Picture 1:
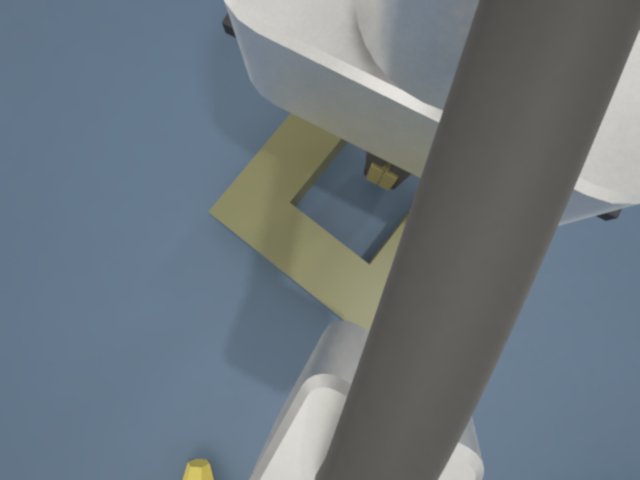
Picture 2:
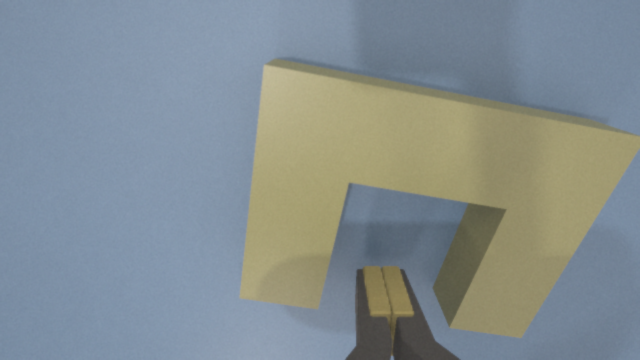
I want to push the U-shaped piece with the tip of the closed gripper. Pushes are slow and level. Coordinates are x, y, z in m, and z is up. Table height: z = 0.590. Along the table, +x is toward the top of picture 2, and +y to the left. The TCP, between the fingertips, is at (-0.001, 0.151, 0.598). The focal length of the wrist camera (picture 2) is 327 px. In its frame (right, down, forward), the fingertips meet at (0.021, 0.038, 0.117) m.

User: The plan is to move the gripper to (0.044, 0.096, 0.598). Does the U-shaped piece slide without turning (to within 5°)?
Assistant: No

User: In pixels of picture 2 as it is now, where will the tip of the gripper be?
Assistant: (574, 169)

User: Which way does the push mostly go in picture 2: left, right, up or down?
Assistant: right
